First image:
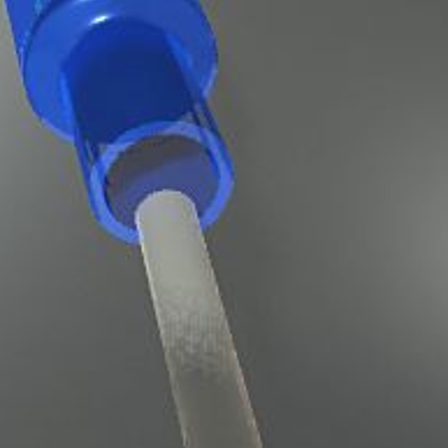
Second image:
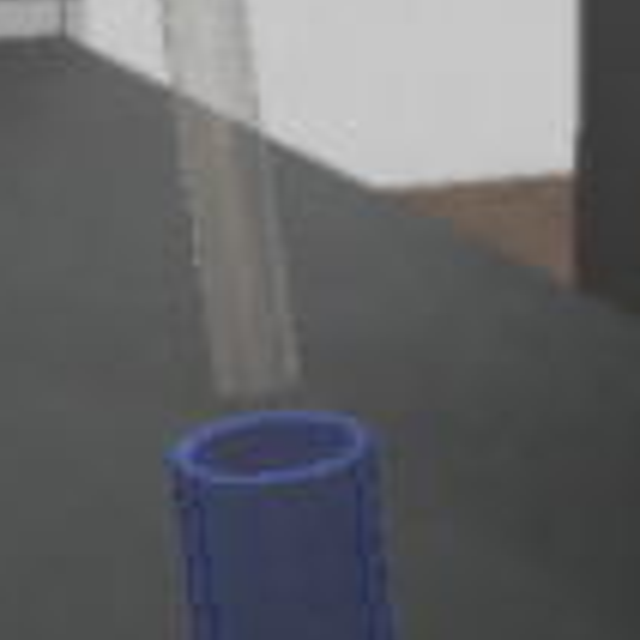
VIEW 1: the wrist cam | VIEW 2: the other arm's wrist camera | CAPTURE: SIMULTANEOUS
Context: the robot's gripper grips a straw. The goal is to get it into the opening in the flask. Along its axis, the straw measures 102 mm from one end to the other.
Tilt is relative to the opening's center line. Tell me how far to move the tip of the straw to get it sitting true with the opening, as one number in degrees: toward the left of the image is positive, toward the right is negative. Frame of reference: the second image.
2°
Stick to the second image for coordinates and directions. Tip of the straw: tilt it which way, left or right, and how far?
2° to the left
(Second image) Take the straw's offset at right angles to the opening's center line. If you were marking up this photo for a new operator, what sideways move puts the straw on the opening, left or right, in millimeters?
Right, 0.9 mm
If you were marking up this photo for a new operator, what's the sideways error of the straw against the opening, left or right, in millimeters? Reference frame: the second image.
Left, 0.9 mm
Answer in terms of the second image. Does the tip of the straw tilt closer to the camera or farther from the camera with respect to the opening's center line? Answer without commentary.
closer
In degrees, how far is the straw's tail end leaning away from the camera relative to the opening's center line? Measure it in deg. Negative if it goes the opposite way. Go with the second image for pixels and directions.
+2
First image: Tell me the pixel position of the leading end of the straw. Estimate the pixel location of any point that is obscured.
(165, 215)
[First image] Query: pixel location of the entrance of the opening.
(162, 184)
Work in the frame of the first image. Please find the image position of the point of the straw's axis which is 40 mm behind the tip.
(215, 415)
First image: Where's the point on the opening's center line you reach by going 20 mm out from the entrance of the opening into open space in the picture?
(190, 267)
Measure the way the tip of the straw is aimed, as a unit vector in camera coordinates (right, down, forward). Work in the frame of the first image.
[-0.23, -0.54, 0.81]
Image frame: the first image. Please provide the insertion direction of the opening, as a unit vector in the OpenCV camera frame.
[-0.27, -0.52, 0.81]
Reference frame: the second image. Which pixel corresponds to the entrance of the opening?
(272, 446)
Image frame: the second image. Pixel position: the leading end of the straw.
(256, 383)
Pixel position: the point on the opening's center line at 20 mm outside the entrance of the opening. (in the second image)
(251, 256)
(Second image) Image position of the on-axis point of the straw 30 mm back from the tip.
(213, 87)
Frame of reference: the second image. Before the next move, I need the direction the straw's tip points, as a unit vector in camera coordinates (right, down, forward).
[0.13, 0.91, 0.39]
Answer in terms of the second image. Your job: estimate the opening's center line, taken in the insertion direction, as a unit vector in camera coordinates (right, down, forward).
[0.10, 0.90, 0.42]
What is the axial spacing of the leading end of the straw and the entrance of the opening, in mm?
6.7 mm
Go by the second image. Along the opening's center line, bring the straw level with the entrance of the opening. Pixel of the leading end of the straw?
(263, 445)
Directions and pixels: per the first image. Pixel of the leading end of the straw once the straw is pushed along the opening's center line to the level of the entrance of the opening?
(156, 189)
